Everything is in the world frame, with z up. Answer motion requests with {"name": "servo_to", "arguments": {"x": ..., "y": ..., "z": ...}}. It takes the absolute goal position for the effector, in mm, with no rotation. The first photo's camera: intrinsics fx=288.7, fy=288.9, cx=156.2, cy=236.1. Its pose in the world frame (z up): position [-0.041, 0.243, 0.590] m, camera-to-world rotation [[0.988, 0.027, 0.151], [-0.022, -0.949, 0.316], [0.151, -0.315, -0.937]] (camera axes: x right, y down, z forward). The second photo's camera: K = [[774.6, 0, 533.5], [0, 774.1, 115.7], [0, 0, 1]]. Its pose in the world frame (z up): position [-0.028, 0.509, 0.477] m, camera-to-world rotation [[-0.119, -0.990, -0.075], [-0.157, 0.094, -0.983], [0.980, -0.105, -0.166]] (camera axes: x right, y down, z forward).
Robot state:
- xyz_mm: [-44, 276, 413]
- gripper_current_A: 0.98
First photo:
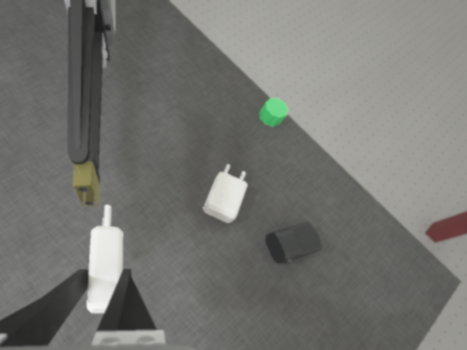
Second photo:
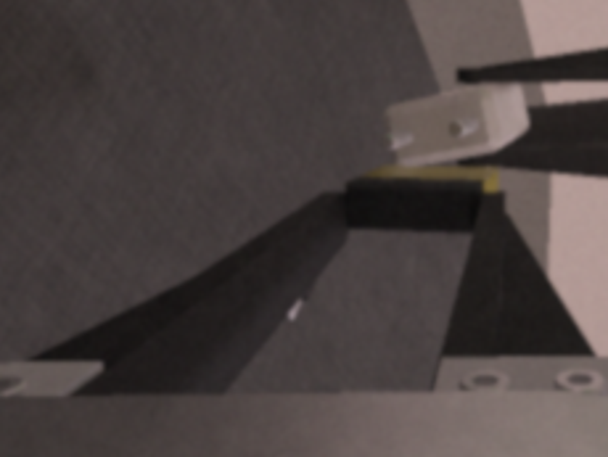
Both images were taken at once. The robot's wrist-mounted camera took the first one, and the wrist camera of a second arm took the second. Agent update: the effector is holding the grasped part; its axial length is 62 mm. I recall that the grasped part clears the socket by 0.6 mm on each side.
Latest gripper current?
0.98 A
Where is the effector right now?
[-44, 276, 413]
